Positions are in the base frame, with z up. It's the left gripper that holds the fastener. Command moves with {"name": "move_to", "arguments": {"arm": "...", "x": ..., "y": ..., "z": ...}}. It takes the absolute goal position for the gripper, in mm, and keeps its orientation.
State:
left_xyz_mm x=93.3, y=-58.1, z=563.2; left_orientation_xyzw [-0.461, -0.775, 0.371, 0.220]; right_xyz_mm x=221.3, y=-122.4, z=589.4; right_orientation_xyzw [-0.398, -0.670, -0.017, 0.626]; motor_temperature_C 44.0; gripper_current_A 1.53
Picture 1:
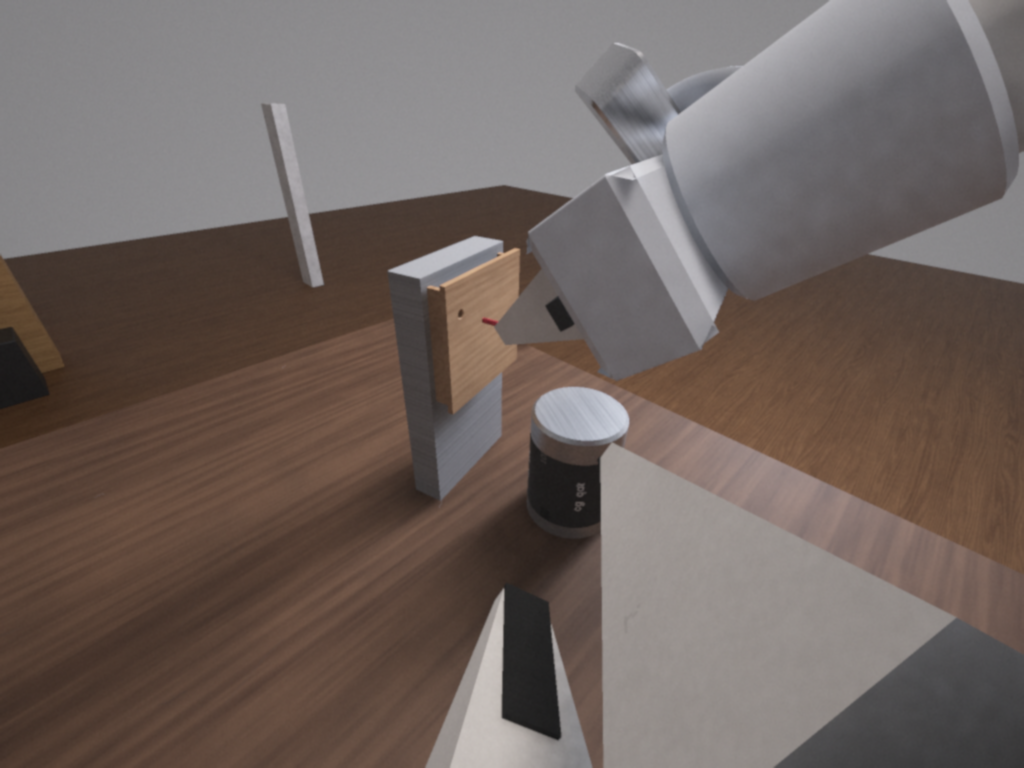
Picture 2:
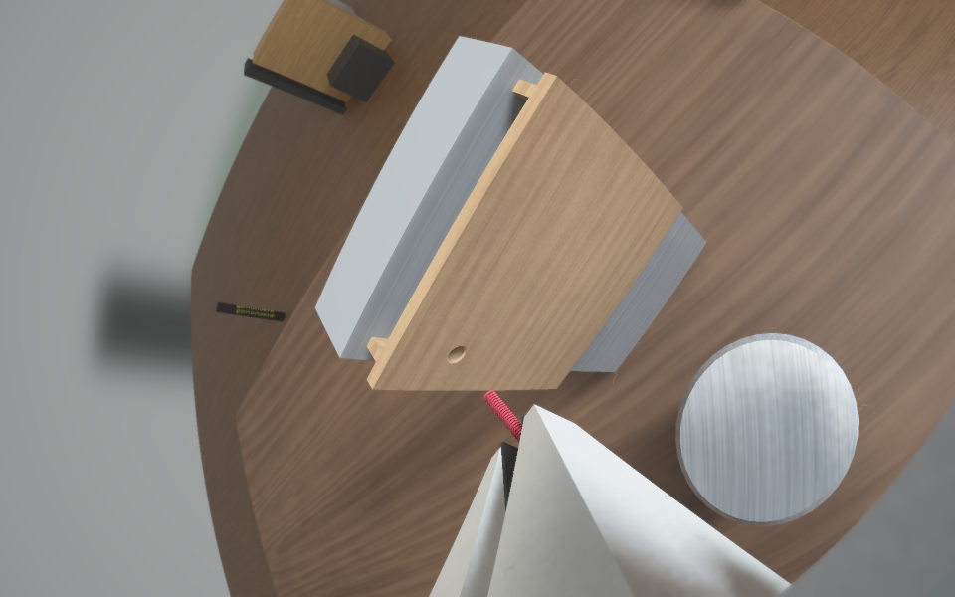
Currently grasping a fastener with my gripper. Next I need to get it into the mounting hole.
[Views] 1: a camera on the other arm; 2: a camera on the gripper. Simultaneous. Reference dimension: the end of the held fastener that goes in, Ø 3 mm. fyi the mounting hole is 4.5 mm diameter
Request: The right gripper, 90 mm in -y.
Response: {"name": "move_to", "arguments": {"arm": "right", "x": 221.3, "y": -212.4, "z": 589.4}}
